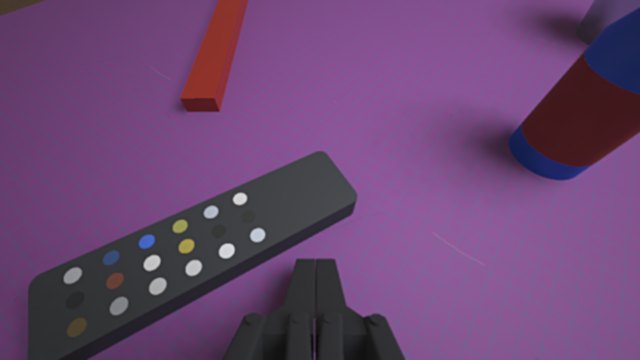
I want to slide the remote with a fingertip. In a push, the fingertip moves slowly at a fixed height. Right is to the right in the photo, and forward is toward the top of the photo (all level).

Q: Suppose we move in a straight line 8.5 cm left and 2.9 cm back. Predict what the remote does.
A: It slides along with almost no turn.
